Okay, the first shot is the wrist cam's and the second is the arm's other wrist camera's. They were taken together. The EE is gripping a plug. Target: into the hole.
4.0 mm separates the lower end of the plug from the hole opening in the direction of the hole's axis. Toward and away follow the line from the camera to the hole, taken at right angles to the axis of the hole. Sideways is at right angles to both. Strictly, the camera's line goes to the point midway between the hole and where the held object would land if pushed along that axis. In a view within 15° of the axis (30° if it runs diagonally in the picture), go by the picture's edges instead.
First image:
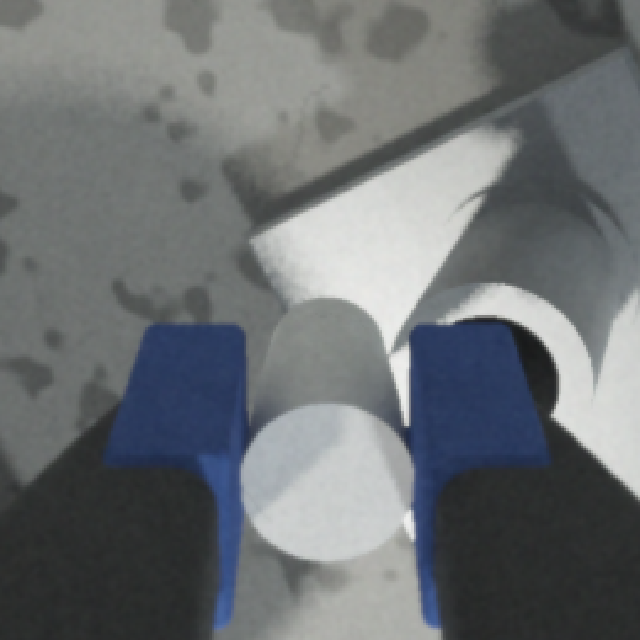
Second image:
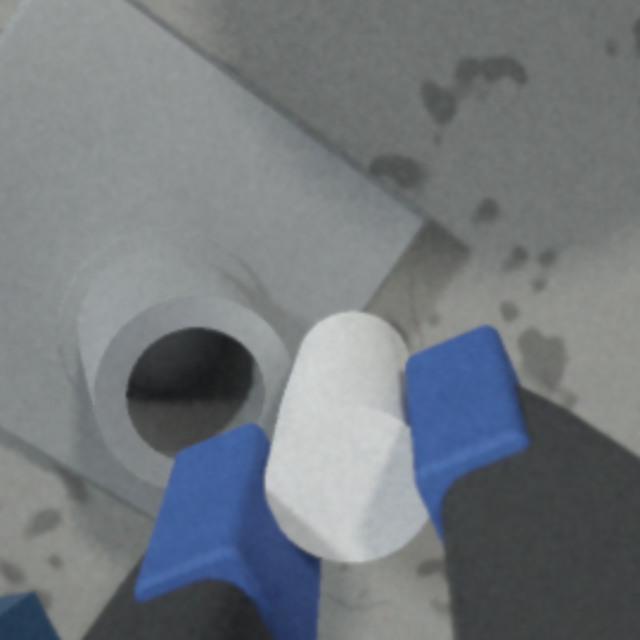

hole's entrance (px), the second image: [196, 395]
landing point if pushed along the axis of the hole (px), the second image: [343, 356]
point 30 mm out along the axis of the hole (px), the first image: [425, 524]
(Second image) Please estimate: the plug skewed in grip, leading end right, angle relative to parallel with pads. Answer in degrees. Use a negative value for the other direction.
0
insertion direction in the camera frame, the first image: [0.25, -0.37, 0.90]
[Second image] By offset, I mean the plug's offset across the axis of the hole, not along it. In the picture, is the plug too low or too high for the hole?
It's too high in the picture.
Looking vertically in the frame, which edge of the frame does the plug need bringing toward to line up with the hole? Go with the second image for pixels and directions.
The bottom edge
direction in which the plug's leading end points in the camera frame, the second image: [0.00, -0.38, 0.92]
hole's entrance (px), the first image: [488, 382]
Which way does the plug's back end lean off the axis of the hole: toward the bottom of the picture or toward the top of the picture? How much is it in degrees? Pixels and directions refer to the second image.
down, 6°
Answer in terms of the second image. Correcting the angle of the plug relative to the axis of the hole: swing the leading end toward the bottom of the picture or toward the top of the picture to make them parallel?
down
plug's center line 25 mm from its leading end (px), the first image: [327, 467]
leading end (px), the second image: [353, 365]
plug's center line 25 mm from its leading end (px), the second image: [350, 470]
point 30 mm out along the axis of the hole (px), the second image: [246, 493]
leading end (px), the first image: [327, 350]
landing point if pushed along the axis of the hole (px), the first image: [338, 336]
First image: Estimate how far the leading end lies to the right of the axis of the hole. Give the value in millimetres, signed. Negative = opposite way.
-14
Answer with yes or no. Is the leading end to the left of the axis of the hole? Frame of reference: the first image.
yes
